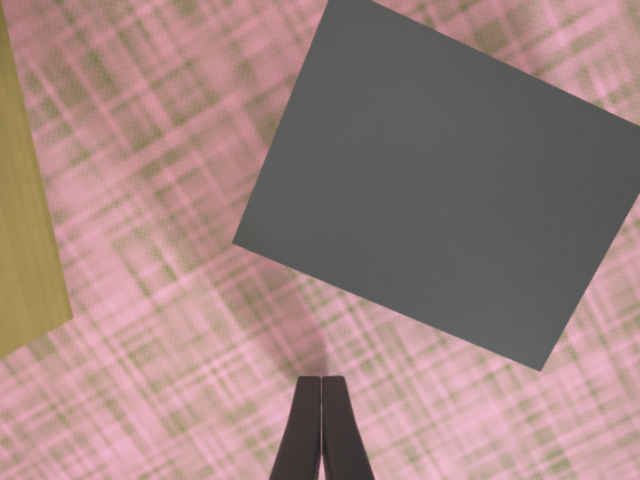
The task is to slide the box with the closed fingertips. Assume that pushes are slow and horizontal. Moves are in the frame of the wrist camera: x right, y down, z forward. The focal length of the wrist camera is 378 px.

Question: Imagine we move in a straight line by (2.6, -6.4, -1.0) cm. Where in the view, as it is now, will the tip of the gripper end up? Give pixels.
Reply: (399, 216)

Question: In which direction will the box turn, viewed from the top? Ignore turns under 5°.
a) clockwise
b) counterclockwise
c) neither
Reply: c

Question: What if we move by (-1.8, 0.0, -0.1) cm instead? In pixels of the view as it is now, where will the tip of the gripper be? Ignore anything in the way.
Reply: (271, 395)
